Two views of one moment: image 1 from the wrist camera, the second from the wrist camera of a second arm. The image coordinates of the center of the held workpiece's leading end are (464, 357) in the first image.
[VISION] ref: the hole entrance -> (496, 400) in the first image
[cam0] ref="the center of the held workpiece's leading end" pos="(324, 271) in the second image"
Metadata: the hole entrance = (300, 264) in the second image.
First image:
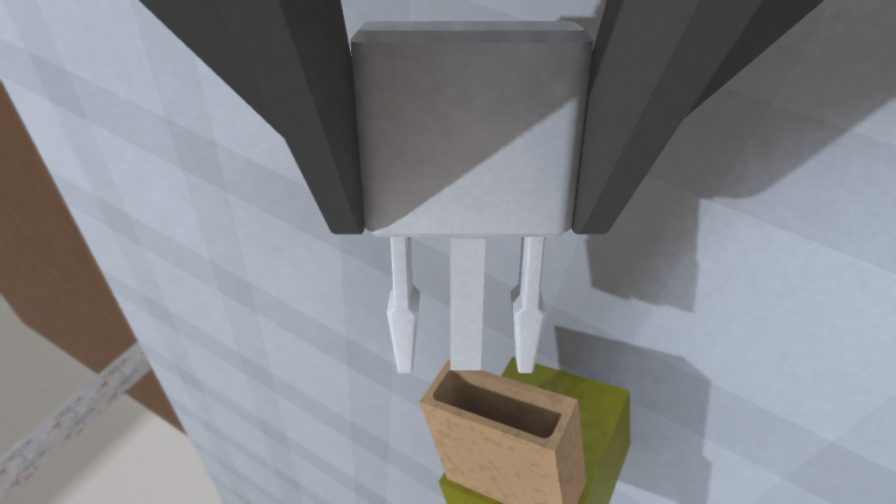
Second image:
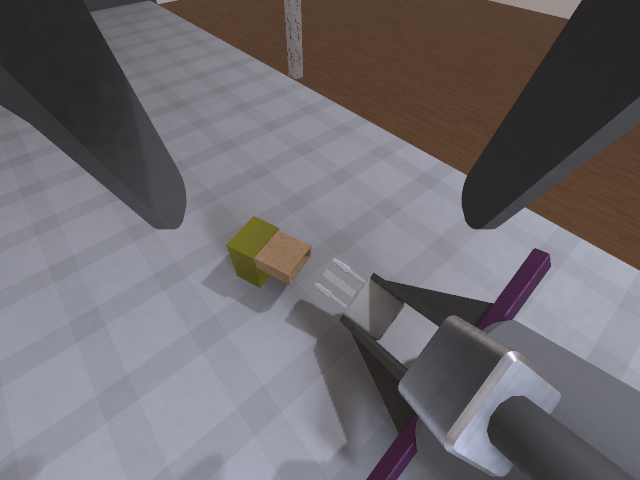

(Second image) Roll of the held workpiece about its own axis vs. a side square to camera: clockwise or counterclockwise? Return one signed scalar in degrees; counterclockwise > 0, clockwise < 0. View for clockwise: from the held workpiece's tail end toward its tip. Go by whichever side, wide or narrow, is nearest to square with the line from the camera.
3
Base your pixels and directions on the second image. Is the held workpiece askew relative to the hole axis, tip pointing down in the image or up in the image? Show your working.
Tip at (324, 271)
30 mm back along its center line: (369, 305)
If it were straight, that would be at (375, 296)
The difference has a component of 11.2 px down in the image
At about 1.92 px/mm, that's 11.2 / 1.92 = 5.8 mm
Its tail end leans asin(5.8 / 30) = 11° that way, so its tip points up in the image
Answer: Up
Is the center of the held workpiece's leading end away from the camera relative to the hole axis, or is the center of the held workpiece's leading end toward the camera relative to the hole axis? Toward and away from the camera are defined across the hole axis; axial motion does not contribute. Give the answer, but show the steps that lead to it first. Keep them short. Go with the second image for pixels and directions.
The second image: tip at (324, 271), hole at (300, 264)
The first image: tip at (464, 357), hole at (496, 400)
Let g be the gap along the axis, d the offset away from the second image's camera, and s the offset downward in the second image
s ≈ -2.4 mm
In the second image it looks 13.3 mm out along the axis: 0.95 g + 0.32 d = 13.3
In the first image it looks 6.6 mm out along the axis: 0.62 g + 0.78 d - 0.1 s = 6.6
Solving: g = 15.4 mm, d = -4.1 mm
Answer: Toward
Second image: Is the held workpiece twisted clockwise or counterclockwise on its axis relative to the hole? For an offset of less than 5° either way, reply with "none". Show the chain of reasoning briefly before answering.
Across its tip, its midline runs from (314, 285) to (334, 258)
Matched to the hole, that would run from (314, 283) to (333, 260)
So it's rolled about 31° counterclockwise
Answer: Counterclockwise
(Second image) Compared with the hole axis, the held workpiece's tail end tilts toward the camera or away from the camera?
Away
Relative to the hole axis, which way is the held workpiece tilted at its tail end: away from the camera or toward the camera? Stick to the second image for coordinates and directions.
Away
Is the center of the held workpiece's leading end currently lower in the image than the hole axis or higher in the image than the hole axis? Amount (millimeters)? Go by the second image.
Higher, 2.4 mm
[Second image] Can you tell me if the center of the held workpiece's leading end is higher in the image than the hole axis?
Yes
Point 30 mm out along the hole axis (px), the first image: (462, 256)
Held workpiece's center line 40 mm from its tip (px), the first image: (470, 62)
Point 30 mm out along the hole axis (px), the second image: (347, 287)
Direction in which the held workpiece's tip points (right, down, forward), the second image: [-0.79, -0.58, 0.19]
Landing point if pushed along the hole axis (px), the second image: (300, 260)
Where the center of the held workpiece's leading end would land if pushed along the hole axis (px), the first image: (482, 424)
